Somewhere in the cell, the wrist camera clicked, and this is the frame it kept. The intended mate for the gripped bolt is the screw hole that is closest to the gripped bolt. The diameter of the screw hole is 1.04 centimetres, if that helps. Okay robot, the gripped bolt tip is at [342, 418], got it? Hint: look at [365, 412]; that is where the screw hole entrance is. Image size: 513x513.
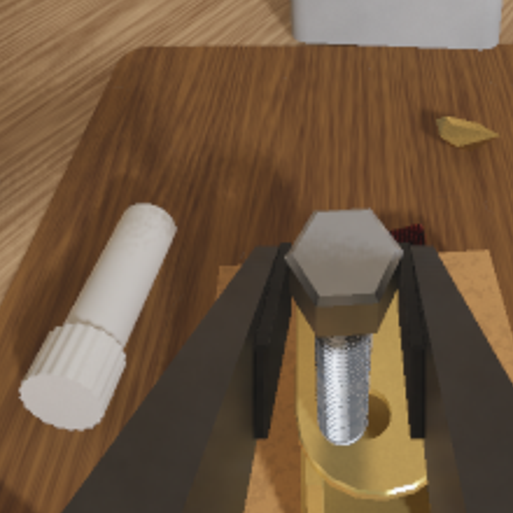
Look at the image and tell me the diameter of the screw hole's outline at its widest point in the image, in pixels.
52 px
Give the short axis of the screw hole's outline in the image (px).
52 px
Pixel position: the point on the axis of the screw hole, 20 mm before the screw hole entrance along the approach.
[365, 345]
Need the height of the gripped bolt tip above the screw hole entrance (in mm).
2.5 mm
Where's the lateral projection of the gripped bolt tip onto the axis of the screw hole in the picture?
[365, 404]
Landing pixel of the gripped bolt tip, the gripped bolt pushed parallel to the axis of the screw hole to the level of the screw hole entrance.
[342, 426]
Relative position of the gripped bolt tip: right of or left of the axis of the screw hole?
Left
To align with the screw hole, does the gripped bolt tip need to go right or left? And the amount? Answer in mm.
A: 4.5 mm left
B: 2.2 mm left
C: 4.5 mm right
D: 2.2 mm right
C
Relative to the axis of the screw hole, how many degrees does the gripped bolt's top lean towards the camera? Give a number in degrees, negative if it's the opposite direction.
10
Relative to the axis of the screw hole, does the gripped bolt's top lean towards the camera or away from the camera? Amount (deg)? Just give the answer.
Towards, 10 deg
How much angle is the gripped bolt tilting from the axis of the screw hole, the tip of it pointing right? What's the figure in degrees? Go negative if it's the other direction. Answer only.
-1
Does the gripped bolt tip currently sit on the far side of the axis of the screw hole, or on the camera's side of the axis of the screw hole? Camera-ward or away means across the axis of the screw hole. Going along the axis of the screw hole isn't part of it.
Camera's side
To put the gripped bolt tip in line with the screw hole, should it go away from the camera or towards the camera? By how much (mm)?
Away, 2.6 mm
